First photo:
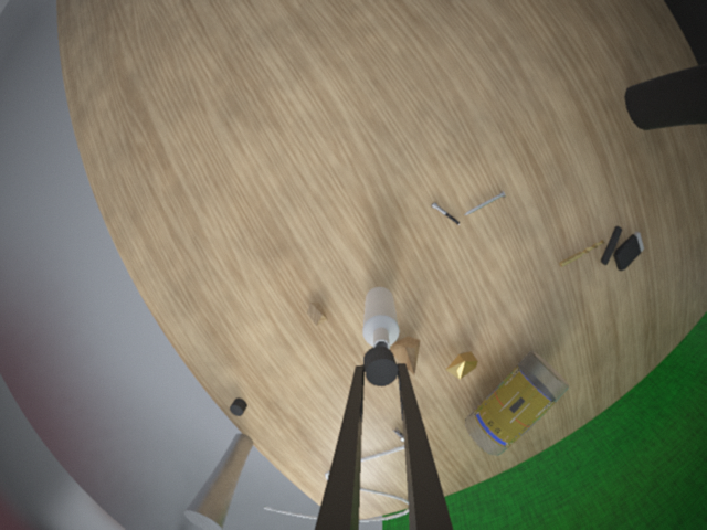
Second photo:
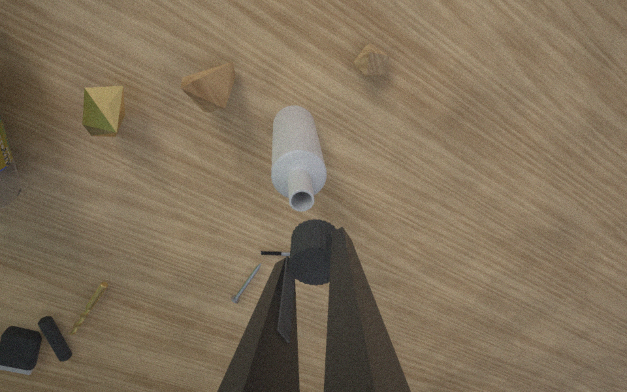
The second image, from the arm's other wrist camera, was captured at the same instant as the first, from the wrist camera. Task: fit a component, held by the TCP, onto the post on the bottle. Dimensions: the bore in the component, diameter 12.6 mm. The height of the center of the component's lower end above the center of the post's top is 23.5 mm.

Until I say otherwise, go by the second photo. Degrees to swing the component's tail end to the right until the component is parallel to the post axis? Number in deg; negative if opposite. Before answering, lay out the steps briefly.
Leading end at (315, 238)
10 mm back along its center line: (315, 256)
If it were straight, that would be at (317, 255)
The difference has a component of 2.6 px to the left
At about 2.8 px/mm, that's 2.6 / 2.8 = 0.9 mm
Its tail end leans asin(0.9 / 10) = 5° that way, so its leading end points to the right
Answer: +5
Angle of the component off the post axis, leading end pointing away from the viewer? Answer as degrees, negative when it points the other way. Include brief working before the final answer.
Leading end at (315, 238)
10 mm back along its center line: (315, 256)
If it were straight, that would be at (317, 255)
The difference has a component of 1.3 px away from the viewer
At about 2.18 px/mm, that's 1.3 / 2.18 = 0.6 mm
Its tail end leans asin(0.6 / 10) = 3° that way, so its leading end points toward the viewer
Answer: -3
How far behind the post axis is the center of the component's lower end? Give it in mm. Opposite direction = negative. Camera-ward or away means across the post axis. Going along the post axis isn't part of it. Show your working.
The second photo: leading end at (315, 238), post at (301, 200)
The first photo: leading end at (378, 359), post at (381, 346)
Let g be the gap along the axis, d the offset away from the second photo's camera, and s the offset to the right in the second photo
s ≈ 3.7 mm
In the second photo it looks 14.6 mm out along the axis: 0.51 g + 0.86 d - 0.02 s = 14.6
In the first photo it looks 7.4 mm out along the axis: 0.47 g - 0.79 d - 0.39 s = 7.4
Solving: g = 23.8 mm, d = 3.0 mm
Answer: +3.0
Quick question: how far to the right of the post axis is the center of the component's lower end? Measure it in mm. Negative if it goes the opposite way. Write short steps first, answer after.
Leading end at (315, 238), post at (301, 200)
Gap along the axis ≈ 23.5 mm
Pushed straight on, it lands at (310, 205)
Its miss has a component of 8.5 px to the right
Scale that way ≈ 2.32 px/mm
Offset = 8.5 / 2.32 = 3.7 mm
Answer: +3.7
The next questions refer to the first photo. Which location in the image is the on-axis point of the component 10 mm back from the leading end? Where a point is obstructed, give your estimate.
(380, 368)
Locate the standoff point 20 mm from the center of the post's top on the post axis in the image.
(382, 362)
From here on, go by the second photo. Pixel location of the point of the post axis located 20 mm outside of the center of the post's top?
(304, 227)
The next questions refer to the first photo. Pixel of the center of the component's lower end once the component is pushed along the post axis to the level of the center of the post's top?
(378, 341)
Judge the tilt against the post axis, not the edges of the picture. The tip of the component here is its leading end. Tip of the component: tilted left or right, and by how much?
Left by 6°
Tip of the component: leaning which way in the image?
Left
